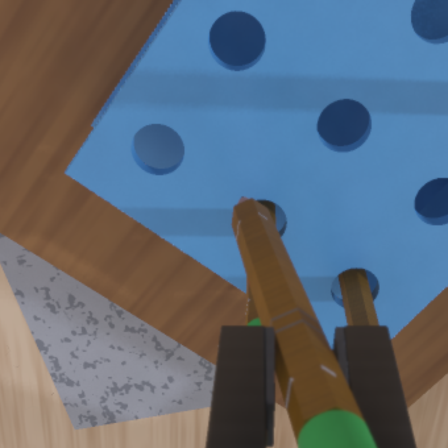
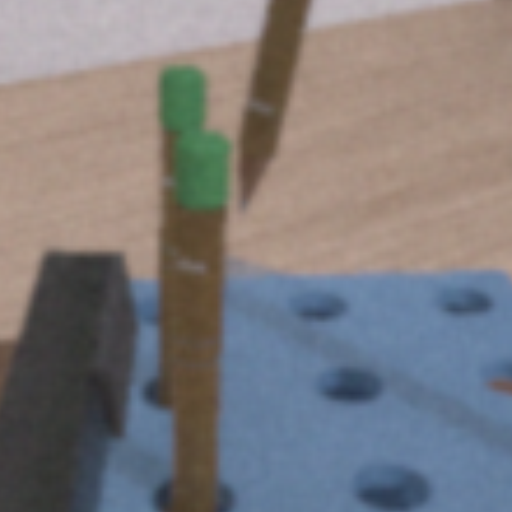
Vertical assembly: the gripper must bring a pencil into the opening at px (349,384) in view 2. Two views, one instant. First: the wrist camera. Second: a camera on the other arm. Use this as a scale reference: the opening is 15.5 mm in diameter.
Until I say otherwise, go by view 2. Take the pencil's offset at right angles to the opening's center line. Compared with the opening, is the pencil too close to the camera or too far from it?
Too far

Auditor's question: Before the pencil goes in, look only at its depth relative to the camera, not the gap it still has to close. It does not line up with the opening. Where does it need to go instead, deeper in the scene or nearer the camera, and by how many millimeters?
Nearer the camera, 13.2 mm

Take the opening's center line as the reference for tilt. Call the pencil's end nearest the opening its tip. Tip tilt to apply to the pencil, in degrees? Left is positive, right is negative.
-10°

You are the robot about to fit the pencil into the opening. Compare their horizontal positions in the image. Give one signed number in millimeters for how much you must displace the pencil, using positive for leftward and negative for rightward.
-26.1 mm
